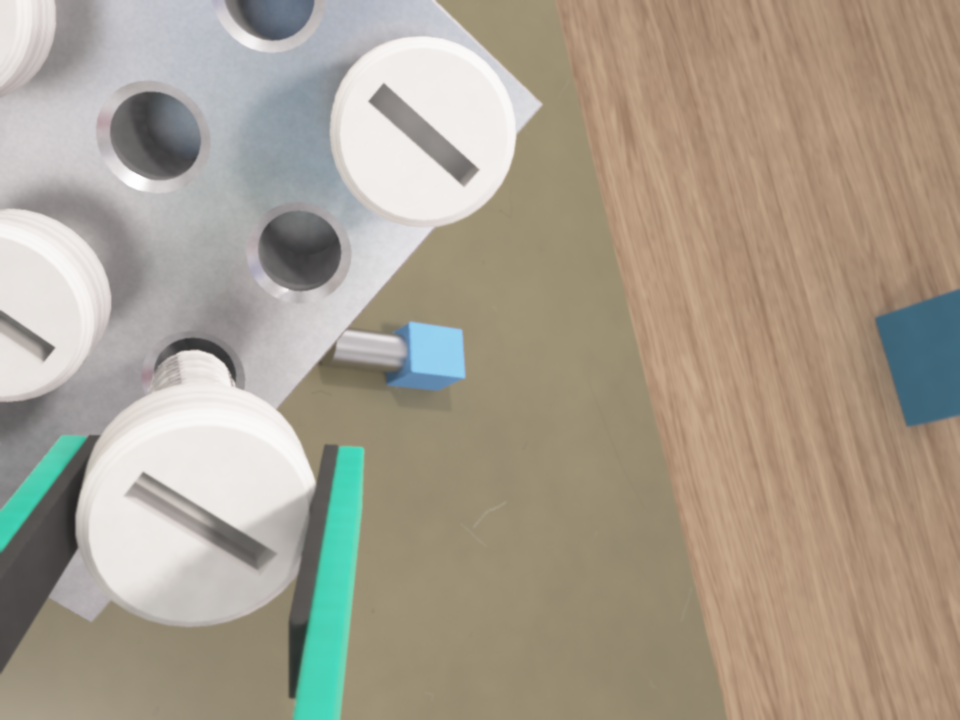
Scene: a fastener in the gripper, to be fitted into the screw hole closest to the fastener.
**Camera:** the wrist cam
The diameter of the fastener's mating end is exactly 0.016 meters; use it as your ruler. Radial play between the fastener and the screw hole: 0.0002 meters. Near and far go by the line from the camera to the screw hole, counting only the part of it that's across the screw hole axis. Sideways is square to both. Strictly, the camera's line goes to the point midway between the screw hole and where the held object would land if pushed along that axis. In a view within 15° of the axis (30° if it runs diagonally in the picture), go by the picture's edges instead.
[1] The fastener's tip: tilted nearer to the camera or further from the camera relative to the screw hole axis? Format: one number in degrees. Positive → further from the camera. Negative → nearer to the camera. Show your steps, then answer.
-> Tip at (192, 389)
50 mm back along its center line: (199, 483)
If it were straight, that would be at (140, 514)
The difference has a component of 45.0 px nearer to the camera
At about 6.33 px/mm, that's 45.0 / 6.33 = 7.1 mm
Its rear end leans asin(7.1 / 50) = 8° that way, so its tip points further from the camera
=> 8

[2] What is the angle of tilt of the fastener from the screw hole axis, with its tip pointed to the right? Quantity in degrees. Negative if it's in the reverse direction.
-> -7

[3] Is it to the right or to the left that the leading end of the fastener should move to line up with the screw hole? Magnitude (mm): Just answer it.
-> left, 0.5 mm

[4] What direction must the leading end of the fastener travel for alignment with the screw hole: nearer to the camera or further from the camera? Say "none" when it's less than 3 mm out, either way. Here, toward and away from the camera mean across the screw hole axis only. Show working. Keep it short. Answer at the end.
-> Tip at (192, 389), screw hole at (193, 378)
Gap along the axis ≈ 9.3 mm
Pushed straight in, it lands at (199, 372)
Its miss has a component of 7.6 px nearer to the camera
Scale that way ≈ 4.62 px/mm
Offset = 7.6 / 4.62 = 1.6 mm
=> none
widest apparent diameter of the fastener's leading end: 78 px
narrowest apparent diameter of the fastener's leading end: 71 px
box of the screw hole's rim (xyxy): [151, 340, 235, 416]
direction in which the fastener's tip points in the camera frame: [-0.31, -0.24, 0.92]
